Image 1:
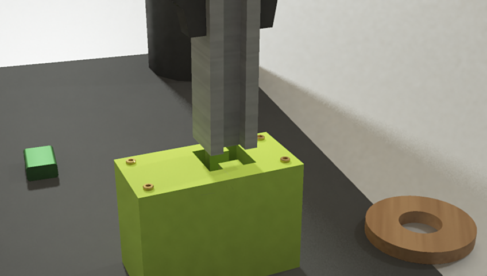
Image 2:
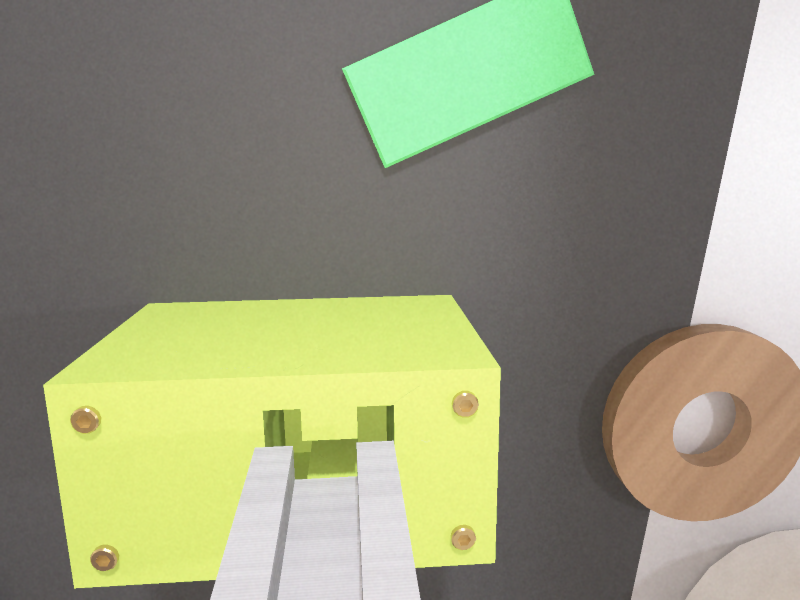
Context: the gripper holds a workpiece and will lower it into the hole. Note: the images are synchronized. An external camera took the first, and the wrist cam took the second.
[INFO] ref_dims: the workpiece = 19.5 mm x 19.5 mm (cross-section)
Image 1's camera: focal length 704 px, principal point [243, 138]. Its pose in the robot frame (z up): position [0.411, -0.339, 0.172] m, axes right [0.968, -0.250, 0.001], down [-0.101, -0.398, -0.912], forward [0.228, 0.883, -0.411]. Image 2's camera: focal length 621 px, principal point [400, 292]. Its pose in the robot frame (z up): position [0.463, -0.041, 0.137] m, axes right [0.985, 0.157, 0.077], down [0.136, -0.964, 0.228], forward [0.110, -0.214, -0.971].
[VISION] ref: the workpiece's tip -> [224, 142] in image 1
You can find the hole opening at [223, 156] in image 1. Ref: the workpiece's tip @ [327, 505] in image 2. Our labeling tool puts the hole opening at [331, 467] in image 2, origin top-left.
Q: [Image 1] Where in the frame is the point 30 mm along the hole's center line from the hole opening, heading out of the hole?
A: [222, 86]
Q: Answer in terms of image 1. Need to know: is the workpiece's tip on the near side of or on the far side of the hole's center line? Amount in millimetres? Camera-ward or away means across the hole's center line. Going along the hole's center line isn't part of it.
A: near side, 2.0 mm
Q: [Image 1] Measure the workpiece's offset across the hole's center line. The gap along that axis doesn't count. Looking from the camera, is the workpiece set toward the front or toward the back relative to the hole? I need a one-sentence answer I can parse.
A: It is set toward the front.
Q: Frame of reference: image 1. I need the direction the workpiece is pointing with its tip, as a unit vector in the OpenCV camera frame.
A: [-0.01, 0.91, 0.41]
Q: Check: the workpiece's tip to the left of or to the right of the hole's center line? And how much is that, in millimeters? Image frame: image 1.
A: right, 0.4 mm
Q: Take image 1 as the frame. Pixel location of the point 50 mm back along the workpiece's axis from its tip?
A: [224, 18]
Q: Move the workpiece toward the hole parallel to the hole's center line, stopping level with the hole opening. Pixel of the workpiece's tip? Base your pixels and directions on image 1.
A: [224, 159]
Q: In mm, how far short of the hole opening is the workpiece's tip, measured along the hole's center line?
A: 7.4 mm
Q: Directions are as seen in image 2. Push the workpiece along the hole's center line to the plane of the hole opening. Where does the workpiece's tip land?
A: [329, 479]
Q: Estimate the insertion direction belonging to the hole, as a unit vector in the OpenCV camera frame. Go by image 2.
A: [-0.08, -0.23, 0.97]
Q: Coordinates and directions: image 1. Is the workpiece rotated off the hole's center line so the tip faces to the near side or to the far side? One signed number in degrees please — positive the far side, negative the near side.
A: -0.2
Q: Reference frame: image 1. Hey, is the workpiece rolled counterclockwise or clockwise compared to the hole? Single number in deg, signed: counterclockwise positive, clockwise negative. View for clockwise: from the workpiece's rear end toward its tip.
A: 0.0
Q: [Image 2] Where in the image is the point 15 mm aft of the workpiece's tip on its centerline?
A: [324, 574]
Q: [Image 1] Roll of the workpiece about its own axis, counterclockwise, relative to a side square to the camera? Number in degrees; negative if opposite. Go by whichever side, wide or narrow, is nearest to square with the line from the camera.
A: 22.8
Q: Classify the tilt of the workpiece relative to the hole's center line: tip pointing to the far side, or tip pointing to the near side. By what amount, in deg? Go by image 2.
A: 0.0 degrees
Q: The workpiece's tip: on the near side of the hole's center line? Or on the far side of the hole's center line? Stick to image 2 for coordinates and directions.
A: far side
